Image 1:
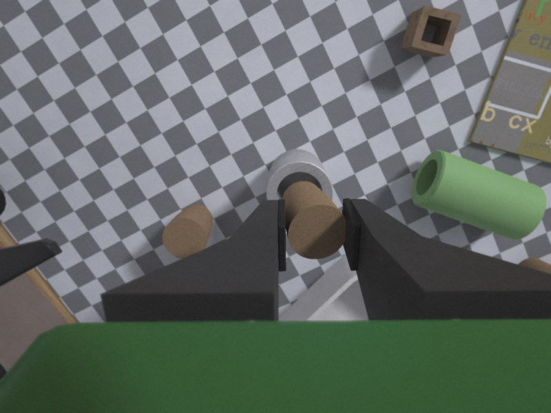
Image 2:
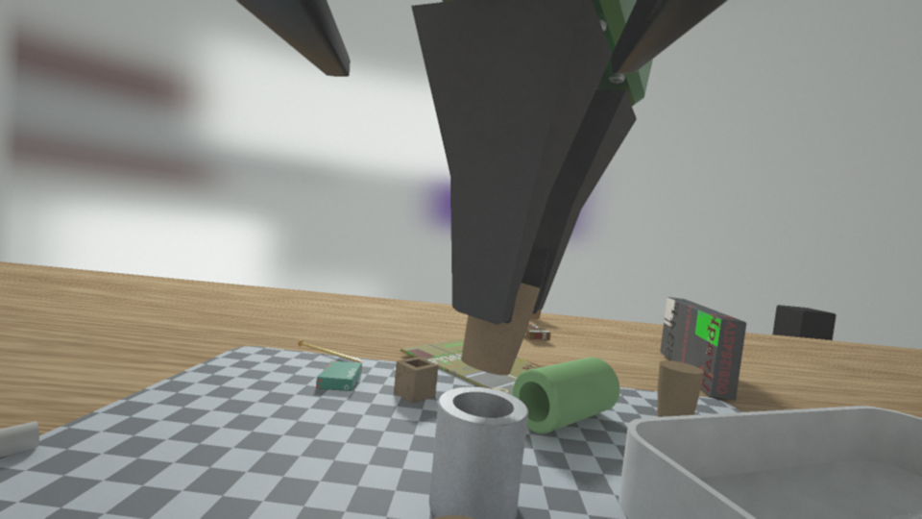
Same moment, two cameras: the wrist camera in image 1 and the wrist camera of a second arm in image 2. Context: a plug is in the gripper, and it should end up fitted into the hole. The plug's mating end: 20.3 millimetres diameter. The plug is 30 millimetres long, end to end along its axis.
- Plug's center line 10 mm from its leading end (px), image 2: [493, 336]
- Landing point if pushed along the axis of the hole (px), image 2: [481, 402]
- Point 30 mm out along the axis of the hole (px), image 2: [492, 315]
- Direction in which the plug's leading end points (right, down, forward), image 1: [-0.13, -0.40, 0.91]
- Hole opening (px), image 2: [483, 403]
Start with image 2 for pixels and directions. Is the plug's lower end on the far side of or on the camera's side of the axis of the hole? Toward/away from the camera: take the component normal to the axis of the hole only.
Far side
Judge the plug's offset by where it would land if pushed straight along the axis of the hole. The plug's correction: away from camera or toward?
Toward the camera.
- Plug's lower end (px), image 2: [485, 365]
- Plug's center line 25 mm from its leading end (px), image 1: [315, 226]
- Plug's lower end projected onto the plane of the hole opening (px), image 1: [300, 192]
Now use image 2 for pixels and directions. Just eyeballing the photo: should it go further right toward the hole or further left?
It should go further right.
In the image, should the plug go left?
No
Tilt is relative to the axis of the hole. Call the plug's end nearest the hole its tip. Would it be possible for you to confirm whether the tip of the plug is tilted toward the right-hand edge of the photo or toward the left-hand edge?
It is tilted toward the left-hand edge.
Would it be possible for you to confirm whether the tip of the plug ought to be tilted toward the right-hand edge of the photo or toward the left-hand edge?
It ought to be tilted toward the right-hand edge.
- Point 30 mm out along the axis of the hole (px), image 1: [303, 215]
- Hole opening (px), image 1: [299, 194]
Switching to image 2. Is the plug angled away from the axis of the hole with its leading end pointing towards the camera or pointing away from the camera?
Towards
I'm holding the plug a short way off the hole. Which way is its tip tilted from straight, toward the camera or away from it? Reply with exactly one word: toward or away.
toward
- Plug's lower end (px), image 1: [302, 200]
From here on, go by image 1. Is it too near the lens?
Yes
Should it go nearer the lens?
No
